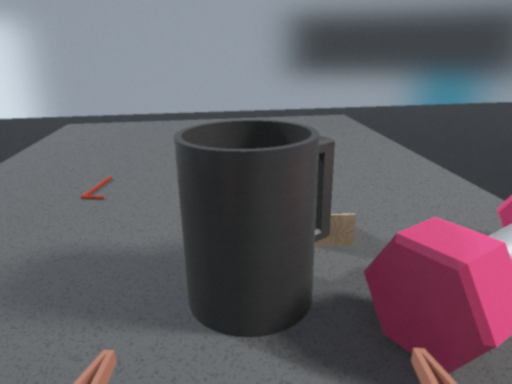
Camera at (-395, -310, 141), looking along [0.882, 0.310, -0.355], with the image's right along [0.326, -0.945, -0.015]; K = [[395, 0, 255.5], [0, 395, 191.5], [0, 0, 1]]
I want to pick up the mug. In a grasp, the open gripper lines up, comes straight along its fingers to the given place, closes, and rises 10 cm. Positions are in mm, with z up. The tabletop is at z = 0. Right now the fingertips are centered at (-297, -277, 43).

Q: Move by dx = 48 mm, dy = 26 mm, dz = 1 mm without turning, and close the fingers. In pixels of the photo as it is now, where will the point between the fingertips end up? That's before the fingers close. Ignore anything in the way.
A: (242, 266)

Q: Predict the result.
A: The fingers miss it, and close on air.

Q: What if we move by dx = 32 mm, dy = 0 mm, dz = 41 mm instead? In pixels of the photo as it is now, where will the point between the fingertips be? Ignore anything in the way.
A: (288, 205)

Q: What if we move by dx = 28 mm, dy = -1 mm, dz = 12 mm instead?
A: (286, 279)
